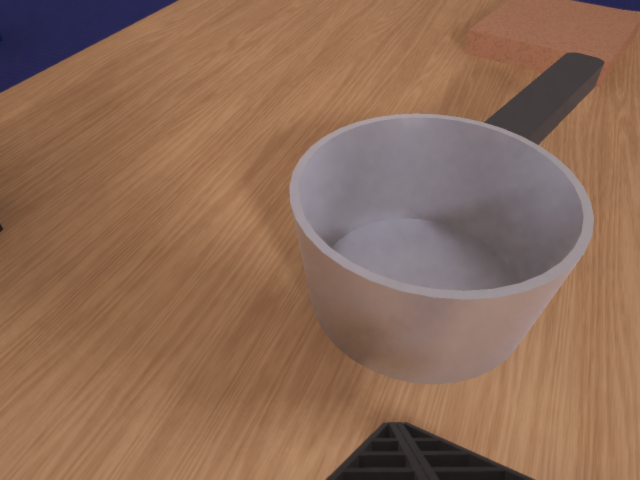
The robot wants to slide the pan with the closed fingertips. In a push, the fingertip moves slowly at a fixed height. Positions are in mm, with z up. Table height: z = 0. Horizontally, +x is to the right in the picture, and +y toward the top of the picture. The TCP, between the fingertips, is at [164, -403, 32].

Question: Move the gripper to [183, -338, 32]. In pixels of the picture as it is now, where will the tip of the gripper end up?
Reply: [425, 283]

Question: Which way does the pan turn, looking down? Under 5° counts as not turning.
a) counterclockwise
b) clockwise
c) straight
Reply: c
